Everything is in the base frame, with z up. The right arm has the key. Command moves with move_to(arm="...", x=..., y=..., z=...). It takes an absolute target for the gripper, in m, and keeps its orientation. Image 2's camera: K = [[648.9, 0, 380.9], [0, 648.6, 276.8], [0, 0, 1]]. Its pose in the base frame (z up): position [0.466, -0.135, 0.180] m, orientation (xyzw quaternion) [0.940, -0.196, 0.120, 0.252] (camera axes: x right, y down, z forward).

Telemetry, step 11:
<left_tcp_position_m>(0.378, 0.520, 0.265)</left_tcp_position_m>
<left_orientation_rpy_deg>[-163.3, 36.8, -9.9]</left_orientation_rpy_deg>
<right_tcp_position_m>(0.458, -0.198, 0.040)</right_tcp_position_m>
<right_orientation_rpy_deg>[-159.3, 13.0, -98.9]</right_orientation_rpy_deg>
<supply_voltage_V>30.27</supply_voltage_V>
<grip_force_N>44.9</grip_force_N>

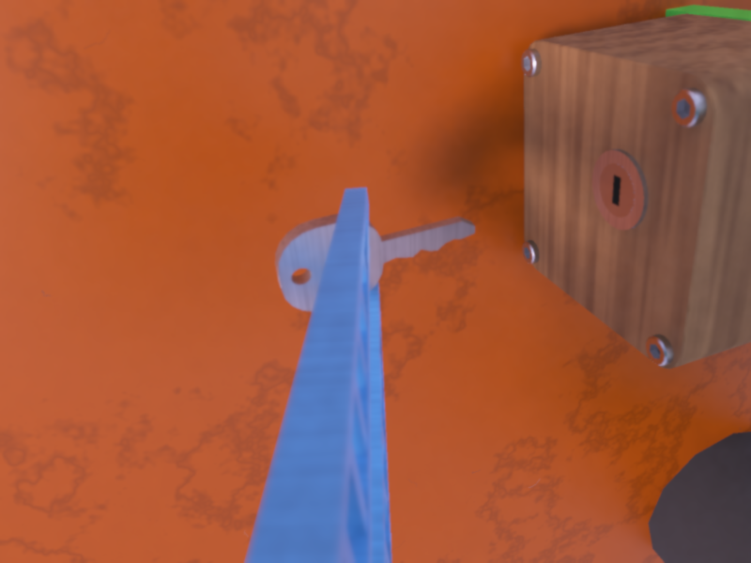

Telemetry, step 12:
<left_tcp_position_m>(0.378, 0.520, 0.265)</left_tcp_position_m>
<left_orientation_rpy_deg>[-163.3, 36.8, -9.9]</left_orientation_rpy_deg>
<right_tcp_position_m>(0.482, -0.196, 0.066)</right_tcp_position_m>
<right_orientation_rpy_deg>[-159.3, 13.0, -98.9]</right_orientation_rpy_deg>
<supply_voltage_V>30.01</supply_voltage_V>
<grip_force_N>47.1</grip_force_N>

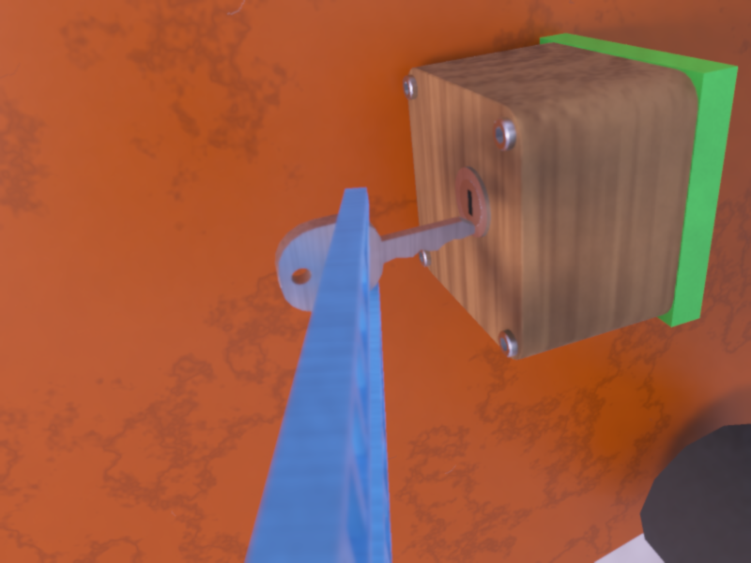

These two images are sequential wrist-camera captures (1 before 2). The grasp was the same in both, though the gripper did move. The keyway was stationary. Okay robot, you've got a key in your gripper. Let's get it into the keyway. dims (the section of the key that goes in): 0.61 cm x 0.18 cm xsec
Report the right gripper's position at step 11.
(0.458, -0.198, 0.040)
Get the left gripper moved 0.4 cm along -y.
move_to(arm="left", x=0.378, y=0.516, z=0.265)
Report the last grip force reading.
47.1 N
